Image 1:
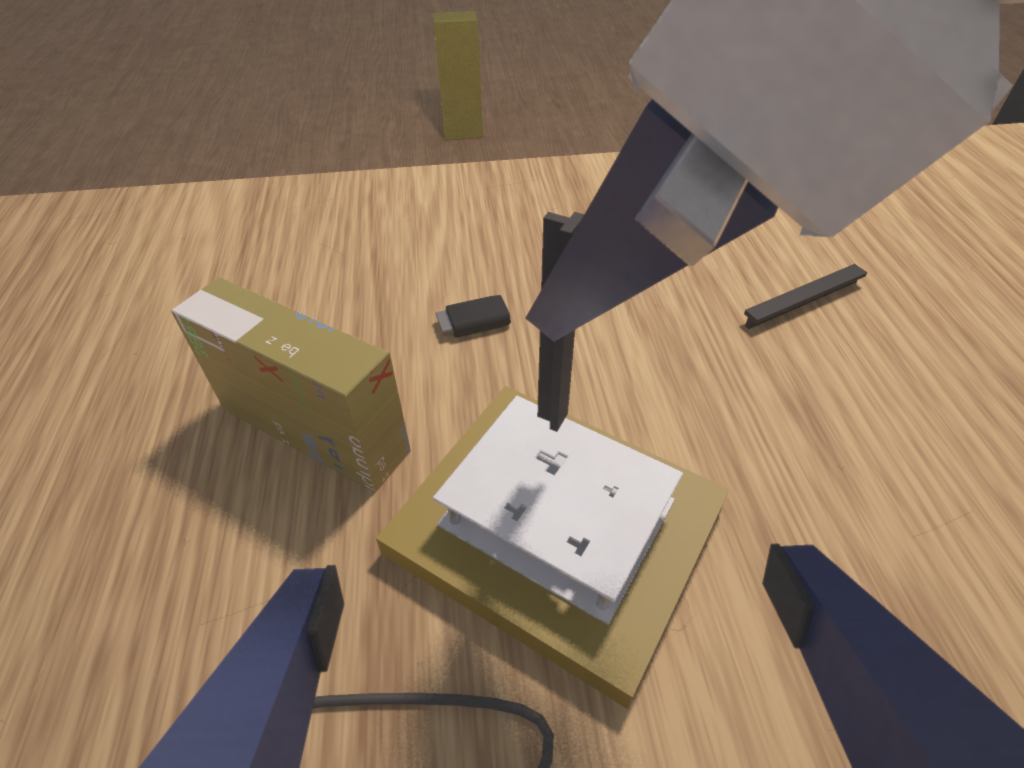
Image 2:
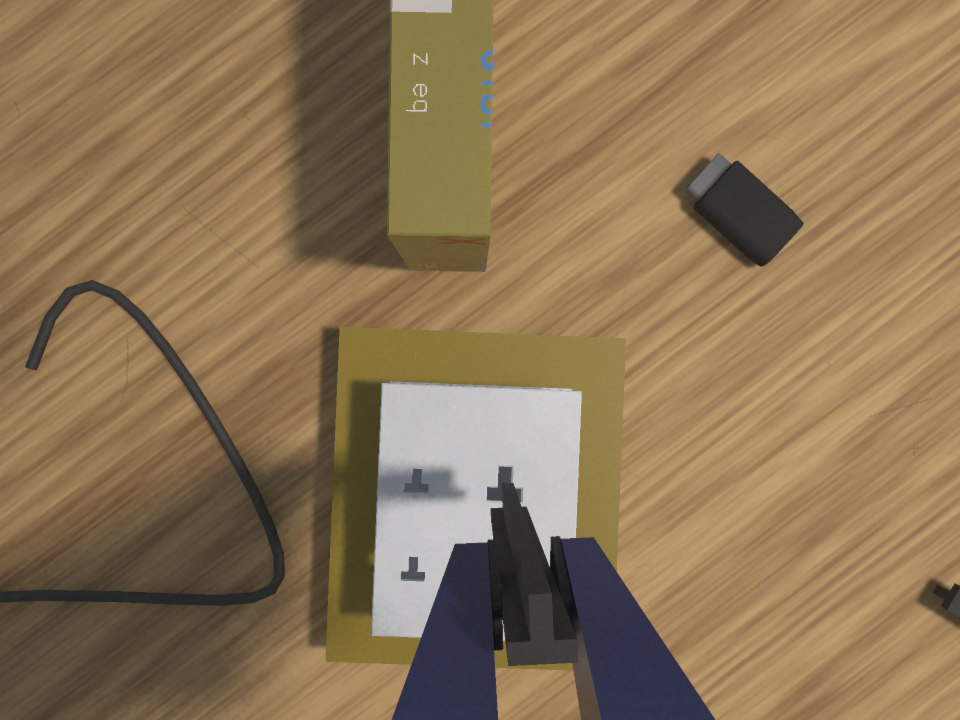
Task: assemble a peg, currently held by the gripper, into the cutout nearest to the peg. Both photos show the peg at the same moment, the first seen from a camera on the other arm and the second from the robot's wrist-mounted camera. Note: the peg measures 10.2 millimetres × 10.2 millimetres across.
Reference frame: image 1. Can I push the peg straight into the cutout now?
Not yet. Turn the peg 5 degrees clockwise, as seen from its tail end. Then guide it straight in.
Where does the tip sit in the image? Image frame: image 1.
(550, 418)
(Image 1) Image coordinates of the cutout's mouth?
(549, 459)
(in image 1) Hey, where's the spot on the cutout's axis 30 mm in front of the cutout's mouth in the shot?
(552, 414)
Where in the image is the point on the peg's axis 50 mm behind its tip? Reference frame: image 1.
(556, 323)
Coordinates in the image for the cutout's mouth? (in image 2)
(504, 484)
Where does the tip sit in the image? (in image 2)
(508, 501)
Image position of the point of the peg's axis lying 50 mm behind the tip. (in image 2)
(521, 551)
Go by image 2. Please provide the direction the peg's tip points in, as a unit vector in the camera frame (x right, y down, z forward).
[-0.01, 0.01, 1.00]
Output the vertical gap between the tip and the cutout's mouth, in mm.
28 mm
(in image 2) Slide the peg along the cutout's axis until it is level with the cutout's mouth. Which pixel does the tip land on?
(503, 483)
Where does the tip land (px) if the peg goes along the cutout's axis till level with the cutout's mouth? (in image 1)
(548, 460)
